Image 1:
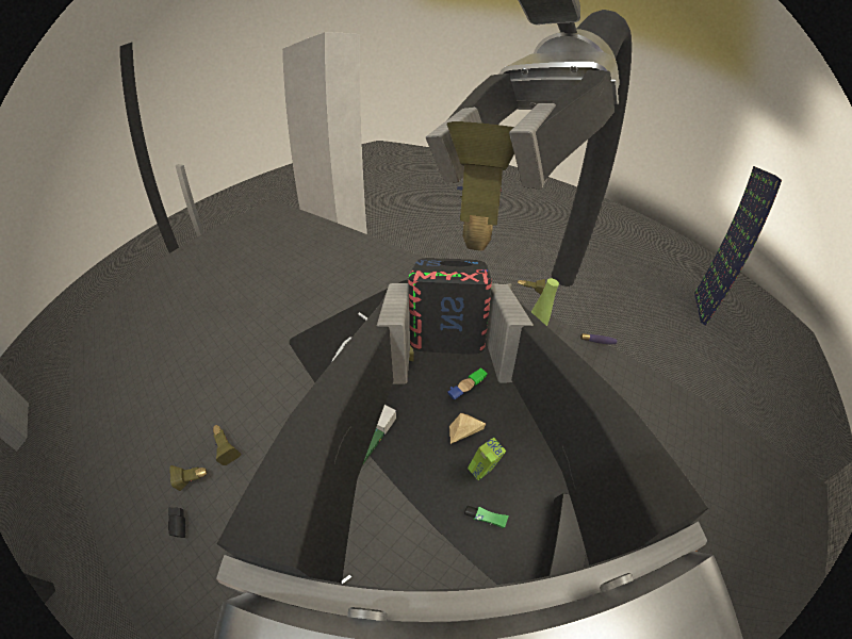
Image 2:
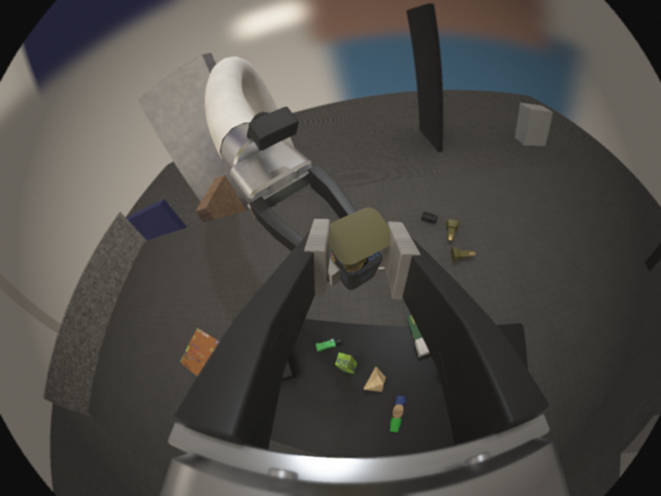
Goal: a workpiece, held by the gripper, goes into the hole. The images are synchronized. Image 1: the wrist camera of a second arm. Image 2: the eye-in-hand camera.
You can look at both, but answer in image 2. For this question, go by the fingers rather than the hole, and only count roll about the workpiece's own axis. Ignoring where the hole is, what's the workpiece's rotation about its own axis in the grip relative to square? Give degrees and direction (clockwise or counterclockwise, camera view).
30° counterclockwise
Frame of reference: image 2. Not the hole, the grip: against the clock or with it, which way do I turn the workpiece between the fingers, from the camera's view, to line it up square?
with
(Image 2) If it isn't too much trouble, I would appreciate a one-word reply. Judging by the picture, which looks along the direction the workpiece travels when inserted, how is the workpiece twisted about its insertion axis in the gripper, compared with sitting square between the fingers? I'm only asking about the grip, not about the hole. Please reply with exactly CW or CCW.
CCW
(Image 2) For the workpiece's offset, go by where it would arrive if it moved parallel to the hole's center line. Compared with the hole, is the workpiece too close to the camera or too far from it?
Too close
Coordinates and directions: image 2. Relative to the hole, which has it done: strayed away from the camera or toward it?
toward
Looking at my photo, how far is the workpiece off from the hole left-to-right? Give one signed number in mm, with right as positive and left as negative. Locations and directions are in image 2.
-3.0 mm
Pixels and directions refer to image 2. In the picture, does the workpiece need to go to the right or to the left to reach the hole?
It needs to go to the right.
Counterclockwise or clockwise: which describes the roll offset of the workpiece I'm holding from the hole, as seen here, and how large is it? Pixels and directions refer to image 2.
Clockwise, 6°.
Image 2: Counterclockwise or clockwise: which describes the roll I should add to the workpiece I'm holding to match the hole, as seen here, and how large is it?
Counterclockwise, 6°.
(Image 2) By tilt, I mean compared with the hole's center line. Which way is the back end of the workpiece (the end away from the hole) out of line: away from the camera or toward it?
Toward it
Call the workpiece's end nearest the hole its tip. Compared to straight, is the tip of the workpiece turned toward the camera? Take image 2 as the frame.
No
